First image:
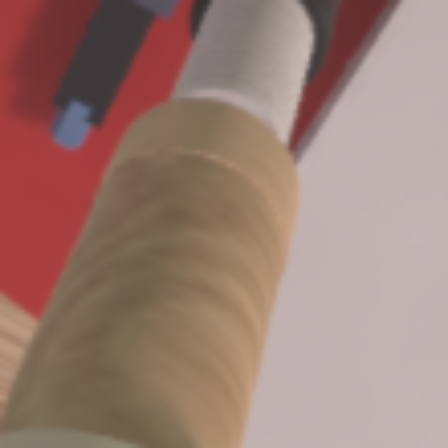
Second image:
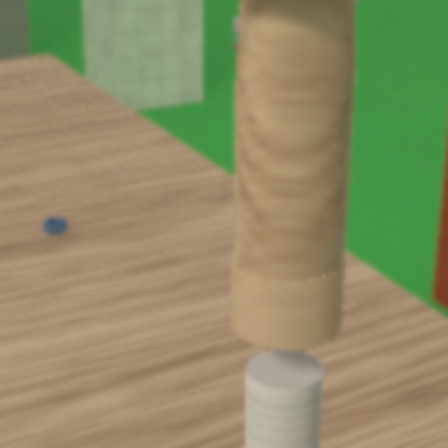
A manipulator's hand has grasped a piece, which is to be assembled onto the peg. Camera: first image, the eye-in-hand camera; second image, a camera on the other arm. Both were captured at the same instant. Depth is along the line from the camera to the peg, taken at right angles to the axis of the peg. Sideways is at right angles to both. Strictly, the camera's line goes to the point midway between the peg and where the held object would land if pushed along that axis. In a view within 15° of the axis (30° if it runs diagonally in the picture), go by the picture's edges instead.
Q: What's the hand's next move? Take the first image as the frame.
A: It's lined up and straight, so guide it straight on.
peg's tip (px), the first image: (220, 148)
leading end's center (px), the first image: (208, 183)
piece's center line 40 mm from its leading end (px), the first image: (138, 390)
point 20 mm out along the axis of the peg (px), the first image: (191, 232)
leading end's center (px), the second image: (286, 324)
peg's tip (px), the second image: (284, 368)
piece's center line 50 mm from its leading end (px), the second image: (297, 37)
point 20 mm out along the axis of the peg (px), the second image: (288, 266)
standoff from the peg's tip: 9 mm
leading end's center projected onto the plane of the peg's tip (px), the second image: (284, 368)
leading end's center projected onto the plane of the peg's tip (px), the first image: (220, 148)
